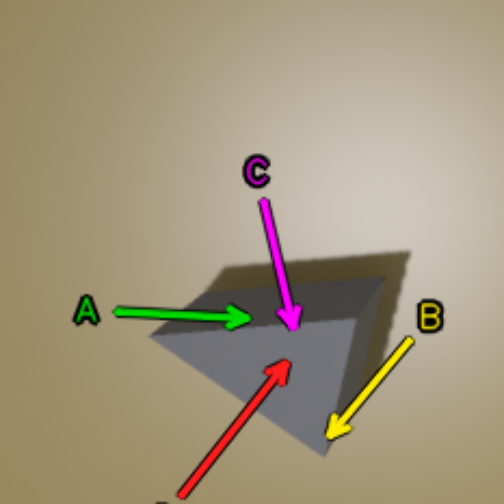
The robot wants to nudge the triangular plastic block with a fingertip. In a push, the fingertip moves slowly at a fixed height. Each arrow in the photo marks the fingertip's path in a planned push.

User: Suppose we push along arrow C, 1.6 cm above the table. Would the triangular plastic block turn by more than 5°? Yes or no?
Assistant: No
